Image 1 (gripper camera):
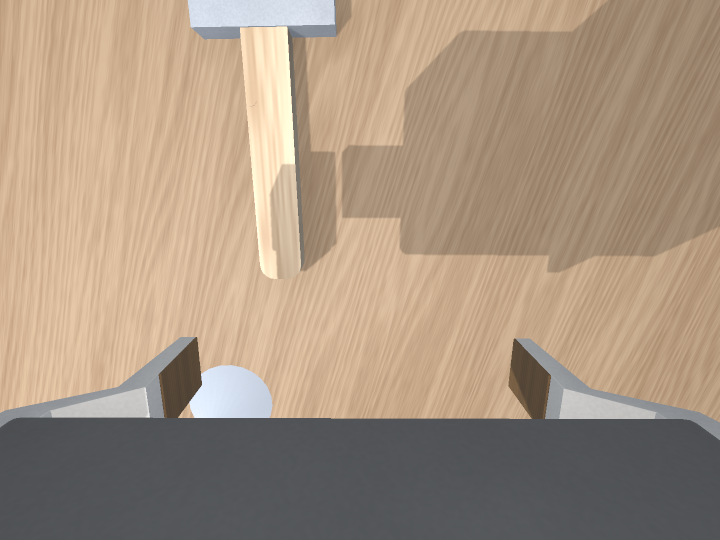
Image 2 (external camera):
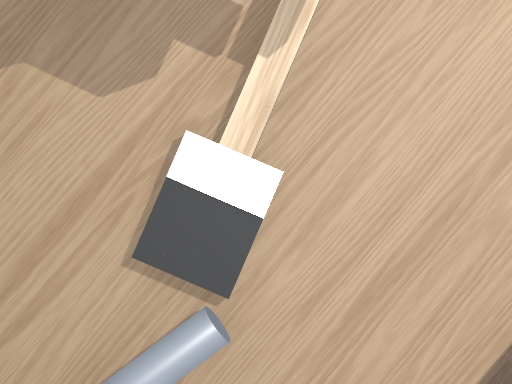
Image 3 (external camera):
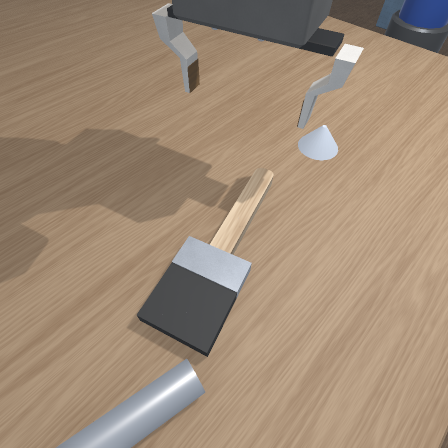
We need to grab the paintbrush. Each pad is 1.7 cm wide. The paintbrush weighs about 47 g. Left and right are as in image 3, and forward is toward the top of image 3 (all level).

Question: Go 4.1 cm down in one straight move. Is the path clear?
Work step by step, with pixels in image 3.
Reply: Path of the gripper's tip: [244, 104] to [242, 142]
Height above the table: 6.2 cm to 2.1 cm
Nothing is in the way.
Answer: Yes.
